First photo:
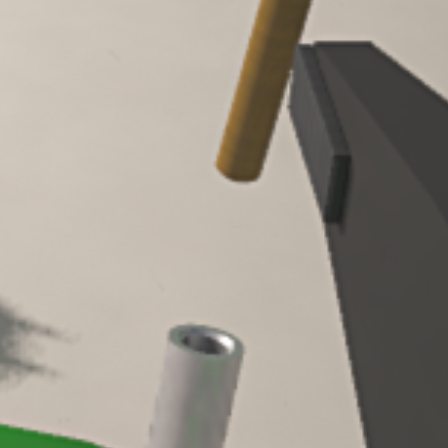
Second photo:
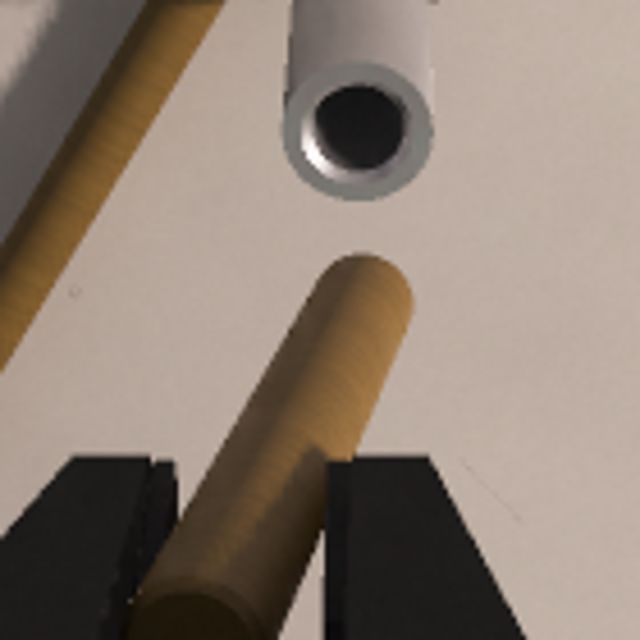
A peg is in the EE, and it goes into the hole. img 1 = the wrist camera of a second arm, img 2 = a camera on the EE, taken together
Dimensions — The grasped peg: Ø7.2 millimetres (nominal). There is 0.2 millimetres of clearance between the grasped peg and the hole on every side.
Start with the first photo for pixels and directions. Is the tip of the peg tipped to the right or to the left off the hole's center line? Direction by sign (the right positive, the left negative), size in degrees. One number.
-3
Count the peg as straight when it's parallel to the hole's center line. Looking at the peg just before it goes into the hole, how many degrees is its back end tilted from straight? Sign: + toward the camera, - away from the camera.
+14°
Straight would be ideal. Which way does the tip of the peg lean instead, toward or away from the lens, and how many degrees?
Away from the lens, 14°
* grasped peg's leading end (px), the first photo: [237, 171]
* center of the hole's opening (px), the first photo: [206, 341]
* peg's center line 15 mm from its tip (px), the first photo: [260, 90]
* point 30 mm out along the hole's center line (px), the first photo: [242, 166]
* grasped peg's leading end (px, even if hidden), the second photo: [364, 301]
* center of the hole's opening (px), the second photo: [357, 132]
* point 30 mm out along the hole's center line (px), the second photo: [354, 308]
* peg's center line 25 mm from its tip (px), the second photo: [311, 406]
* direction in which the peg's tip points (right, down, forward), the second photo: [0.12, -0.34, 0.93]
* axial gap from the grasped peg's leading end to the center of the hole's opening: 29 mm
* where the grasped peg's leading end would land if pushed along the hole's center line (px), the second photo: [365, 132]
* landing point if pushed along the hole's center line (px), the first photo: [202, 340]
